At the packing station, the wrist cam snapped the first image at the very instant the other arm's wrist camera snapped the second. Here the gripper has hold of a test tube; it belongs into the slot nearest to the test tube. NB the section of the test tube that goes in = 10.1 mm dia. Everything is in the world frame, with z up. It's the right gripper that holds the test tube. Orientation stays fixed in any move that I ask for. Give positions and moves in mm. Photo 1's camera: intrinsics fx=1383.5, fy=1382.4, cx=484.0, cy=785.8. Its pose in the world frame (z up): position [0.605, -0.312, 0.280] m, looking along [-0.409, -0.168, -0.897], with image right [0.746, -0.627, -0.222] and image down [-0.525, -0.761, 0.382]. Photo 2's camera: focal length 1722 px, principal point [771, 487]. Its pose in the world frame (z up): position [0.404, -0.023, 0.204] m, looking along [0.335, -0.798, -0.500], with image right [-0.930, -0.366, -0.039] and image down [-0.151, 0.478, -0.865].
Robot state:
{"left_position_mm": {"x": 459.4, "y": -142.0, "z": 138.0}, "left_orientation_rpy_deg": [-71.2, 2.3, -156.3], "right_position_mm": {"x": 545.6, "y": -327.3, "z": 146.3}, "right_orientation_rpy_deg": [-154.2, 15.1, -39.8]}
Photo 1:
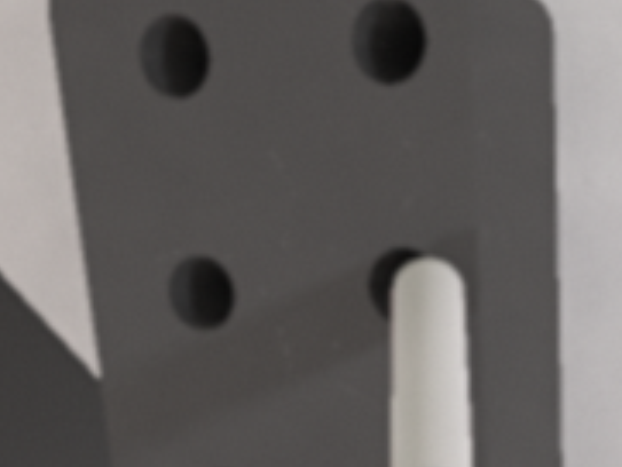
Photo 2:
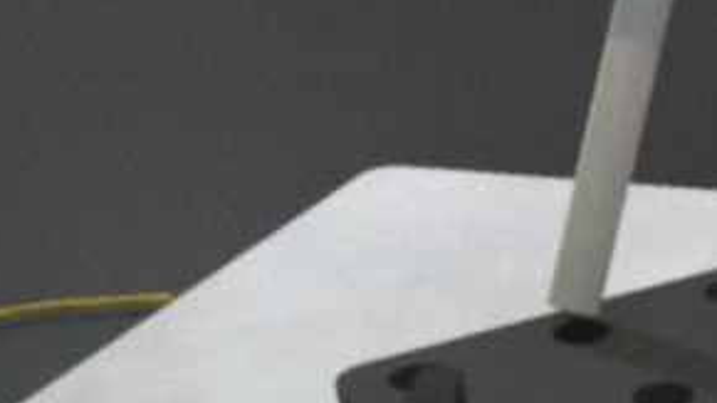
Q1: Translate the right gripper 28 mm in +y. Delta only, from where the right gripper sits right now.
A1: {"x": 0.0, "y": 28.0, "z": 0.0}
